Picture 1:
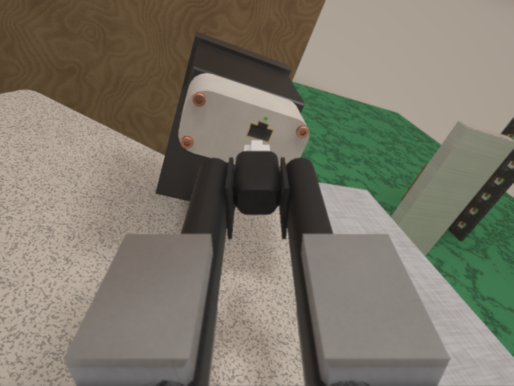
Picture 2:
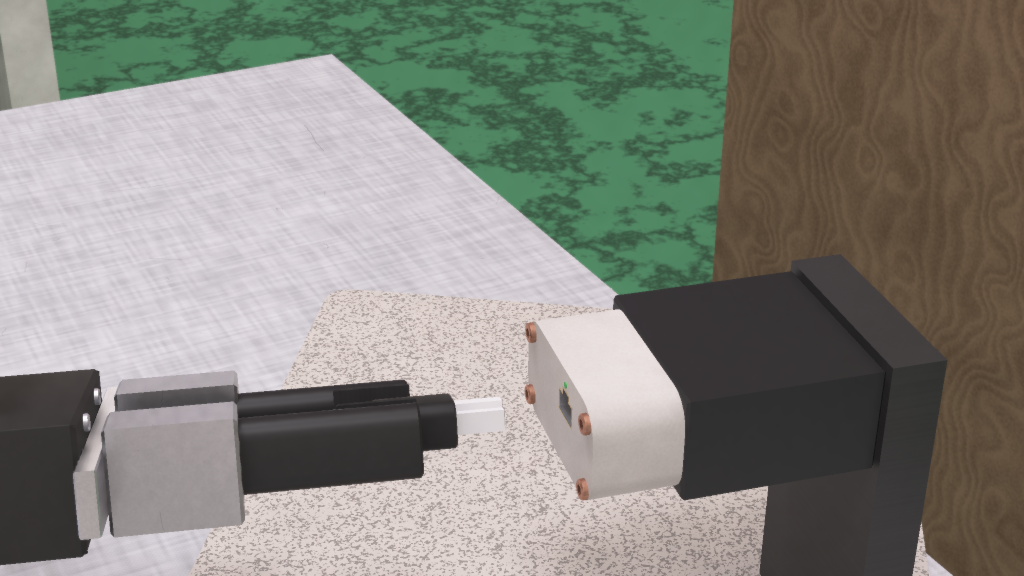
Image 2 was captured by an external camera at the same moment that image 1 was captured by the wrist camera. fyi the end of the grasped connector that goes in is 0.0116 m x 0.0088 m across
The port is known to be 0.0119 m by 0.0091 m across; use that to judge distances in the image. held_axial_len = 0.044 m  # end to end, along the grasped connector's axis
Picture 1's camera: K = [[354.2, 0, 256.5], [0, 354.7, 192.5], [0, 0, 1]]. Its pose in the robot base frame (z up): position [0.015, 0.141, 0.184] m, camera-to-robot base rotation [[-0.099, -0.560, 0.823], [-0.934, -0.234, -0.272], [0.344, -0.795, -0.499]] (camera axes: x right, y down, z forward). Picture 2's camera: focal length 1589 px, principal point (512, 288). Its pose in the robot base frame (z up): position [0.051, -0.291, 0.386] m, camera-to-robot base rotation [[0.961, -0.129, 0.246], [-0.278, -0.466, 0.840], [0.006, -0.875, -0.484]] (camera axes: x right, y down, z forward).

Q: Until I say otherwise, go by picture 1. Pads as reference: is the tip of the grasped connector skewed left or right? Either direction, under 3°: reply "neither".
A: neither

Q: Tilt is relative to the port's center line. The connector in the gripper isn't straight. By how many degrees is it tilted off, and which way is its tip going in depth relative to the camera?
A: 3°, tip away from the camera

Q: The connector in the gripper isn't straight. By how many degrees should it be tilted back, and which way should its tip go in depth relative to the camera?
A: 3°, tip toward the camera

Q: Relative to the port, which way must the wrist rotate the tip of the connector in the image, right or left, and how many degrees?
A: Left, 5 degrees

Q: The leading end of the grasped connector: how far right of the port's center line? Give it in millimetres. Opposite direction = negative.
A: -3.4

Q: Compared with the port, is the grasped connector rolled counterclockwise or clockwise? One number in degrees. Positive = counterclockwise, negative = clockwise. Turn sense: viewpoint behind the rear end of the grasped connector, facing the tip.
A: 20

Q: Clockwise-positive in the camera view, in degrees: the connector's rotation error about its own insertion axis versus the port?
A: -20°

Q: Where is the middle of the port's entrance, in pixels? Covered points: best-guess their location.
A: (259, 133)

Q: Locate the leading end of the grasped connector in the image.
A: (257, 151)

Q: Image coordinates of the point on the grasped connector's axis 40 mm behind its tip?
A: (257, 196)

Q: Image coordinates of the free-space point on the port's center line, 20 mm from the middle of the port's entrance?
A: (264, 150)

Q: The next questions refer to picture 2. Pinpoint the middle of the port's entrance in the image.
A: (565, 408)

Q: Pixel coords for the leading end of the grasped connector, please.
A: (502, 415)

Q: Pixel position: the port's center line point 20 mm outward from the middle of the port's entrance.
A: (502, 418)

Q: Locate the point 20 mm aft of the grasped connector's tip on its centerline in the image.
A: (437, 421)

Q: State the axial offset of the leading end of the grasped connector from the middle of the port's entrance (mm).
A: 19.3 mm

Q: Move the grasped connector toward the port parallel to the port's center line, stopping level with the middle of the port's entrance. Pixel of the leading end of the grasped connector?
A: (562, 406)

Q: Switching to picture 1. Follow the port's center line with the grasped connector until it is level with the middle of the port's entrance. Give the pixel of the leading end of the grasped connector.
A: (253, 133)
